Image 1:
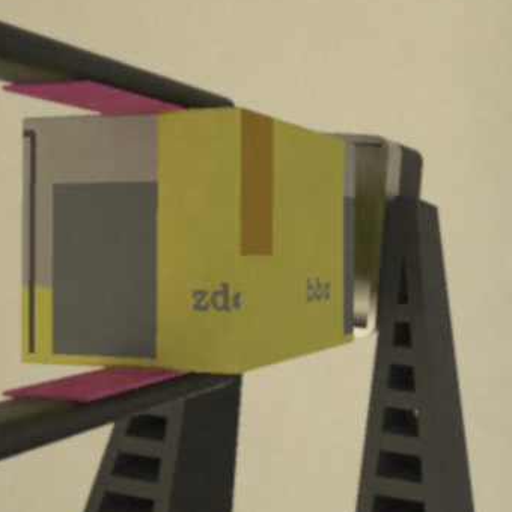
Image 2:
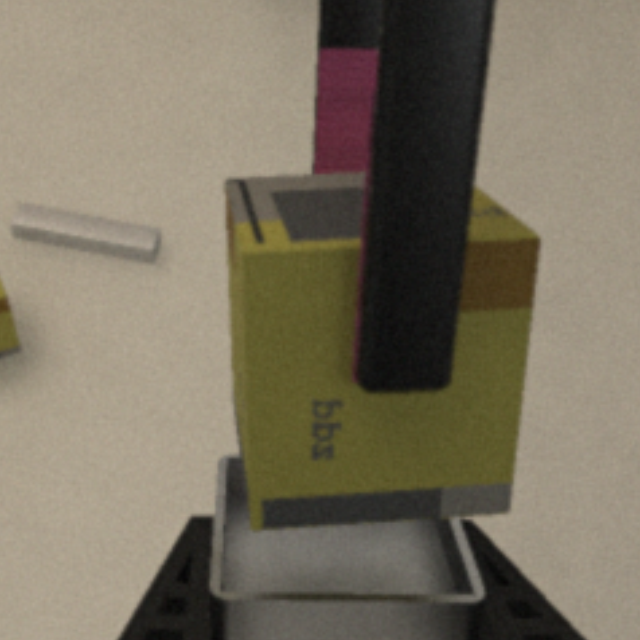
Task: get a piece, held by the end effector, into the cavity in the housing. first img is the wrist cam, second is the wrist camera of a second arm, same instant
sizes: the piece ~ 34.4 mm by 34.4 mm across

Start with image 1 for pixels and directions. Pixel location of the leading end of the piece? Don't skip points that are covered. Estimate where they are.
[266, 242]
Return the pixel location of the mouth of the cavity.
[288, 229]
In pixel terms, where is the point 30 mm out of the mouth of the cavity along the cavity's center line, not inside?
[207, 226]
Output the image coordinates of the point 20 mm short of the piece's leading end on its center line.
[203, 241]
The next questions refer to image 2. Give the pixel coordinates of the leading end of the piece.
[356, 457]
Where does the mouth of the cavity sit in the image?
[336, 518]
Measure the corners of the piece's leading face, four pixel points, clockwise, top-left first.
[236, 411], [436, 399], [504, 514], [254, 531]
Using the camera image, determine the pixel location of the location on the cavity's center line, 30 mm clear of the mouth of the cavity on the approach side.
[347, 346]
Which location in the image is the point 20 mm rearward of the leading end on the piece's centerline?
[359, 334]
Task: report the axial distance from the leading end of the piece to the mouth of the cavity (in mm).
12.9
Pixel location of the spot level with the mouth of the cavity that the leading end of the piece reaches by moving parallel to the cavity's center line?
[351, 528]
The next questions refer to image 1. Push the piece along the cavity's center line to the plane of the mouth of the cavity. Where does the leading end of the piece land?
[296, 242]
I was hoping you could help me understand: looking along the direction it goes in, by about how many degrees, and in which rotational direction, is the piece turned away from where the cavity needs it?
5° counterclockwise
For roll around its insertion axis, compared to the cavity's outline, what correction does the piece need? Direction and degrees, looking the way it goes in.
Clockwise 5°
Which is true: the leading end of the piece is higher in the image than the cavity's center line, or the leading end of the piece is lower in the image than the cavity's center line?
lower
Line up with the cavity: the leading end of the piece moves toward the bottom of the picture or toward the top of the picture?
up
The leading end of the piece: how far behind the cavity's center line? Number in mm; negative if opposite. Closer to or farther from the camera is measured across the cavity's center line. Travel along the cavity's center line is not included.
-1.8
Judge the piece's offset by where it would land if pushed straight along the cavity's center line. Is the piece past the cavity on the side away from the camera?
No
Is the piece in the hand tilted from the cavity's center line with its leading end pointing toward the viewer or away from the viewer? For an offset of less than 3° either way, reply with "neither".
neither
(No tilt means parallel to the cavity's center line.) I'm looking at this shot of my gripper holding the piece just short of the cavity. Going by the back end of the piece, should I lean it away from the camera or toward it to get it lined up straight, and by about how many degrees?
Toward the camera, 2°
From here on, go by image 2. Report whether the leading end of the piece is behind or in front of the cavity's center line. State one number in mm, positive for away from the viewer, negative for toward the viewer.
-2.2
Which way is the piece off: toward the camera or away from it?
Toward the camera, 2.2 mm.
